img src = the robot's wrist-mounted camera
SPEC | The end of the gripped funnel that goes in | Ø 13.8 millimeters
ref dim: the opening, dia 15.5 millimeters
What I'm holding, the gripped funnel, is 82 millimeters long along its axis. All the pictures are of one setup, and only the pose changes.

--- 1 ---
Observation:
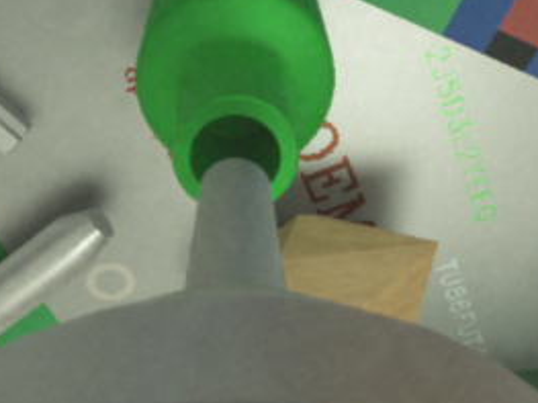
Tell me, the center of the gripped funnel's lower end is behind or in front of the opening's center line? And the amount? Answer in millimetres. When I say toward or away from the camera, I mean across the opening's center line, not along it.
0 mm

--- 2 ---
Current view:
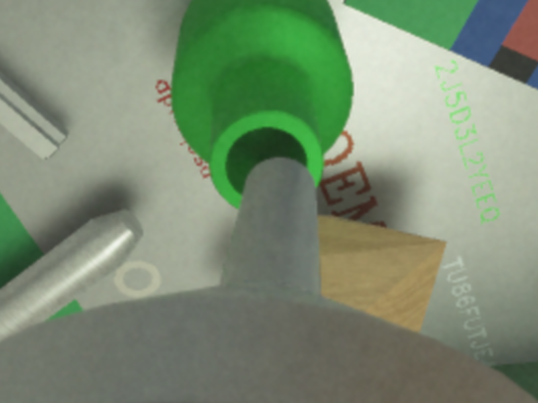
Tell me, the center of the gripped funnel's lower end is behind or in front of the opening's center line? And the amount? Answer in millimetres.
in front, 8 mm

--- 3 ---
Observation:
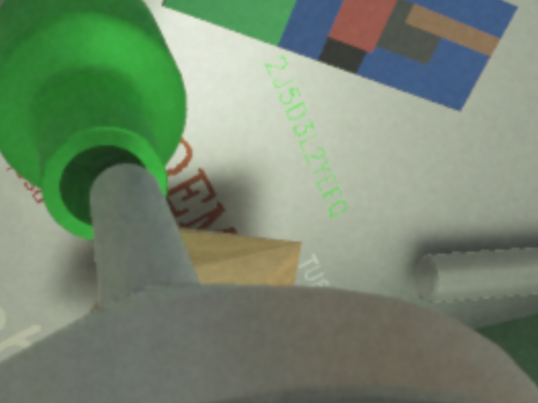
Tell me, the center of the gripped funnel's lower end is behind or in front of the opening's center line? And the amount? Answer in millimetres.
in front, 4 mm

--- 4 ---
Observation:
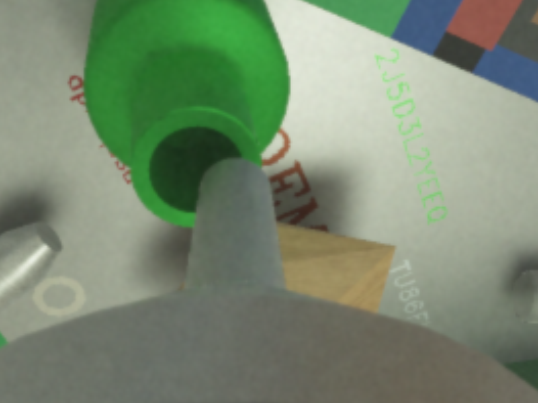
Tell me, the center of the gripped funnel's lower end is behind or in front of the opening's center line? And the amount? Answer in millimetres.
behind, 1 mm

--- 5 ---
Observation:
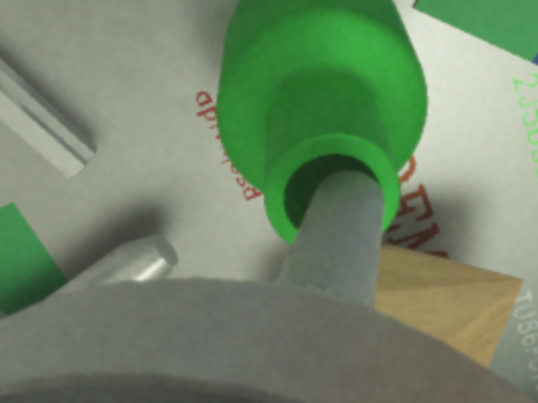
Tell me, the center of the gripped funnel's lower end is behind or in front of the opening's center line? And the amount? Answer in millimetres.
behind, 1 mm

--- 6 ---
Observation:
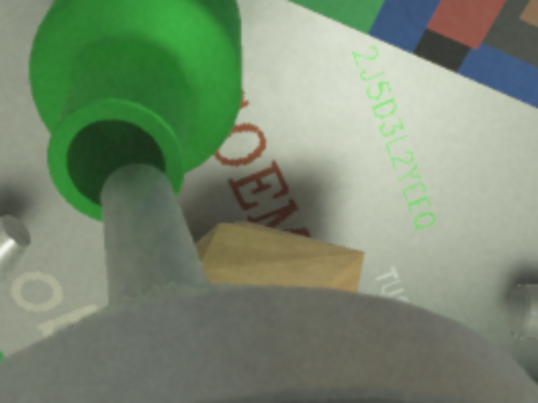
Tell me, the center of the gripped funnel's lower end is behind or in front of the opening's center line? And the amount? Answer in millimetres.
behind, 3 mm

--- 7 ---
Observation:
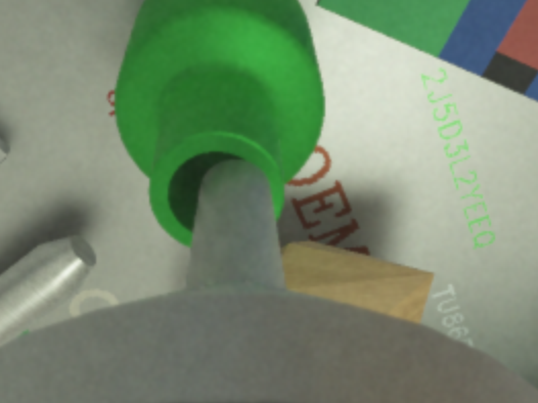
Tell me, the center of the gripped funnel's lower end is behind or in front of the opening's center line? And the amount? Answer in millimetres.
in front, 1 mm

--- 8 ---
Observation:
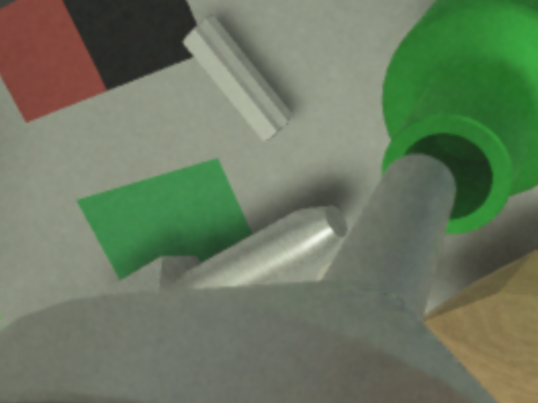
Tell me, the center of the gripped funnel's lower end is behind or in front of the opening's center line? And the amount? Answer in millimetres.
in front, 3 mm
